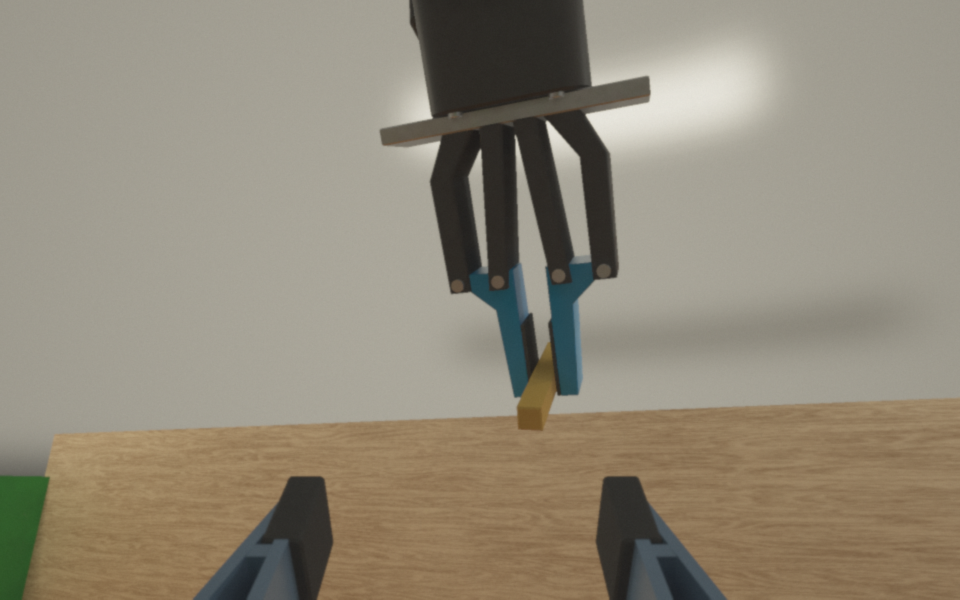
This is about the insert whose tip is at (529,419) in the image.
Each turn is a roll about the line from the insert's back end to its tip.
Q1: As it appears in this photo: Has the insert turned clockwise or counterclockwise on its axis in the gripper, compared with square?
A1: clockwise
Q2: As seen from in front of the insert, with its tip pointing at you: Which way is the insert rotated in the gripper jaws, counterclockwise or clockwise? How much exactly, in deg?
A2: 5° clockwise
